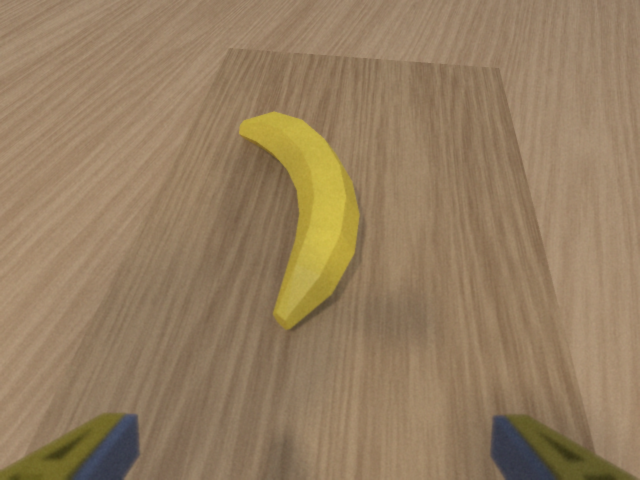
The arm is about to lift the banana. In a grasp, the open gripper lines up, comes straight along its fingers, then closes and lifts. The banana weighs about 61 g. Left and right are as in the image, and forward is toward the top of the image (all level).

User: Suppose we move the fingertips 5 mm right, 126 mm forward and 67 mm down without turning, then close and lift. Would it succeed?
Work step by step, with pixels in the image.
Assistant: Open fingertips: [258, 199] and [394, 200]
Their height above the table: 12 mm
Way in: clear.
The fingers overlap it by 23 mm from their tips.
Width at the pads: 29 mm
Once gripped, the pads press on it about 10° from head-on.
Weight: about 61 g
Center of mass: [308, 189]
The pads can hold that.
Answer: Yes.
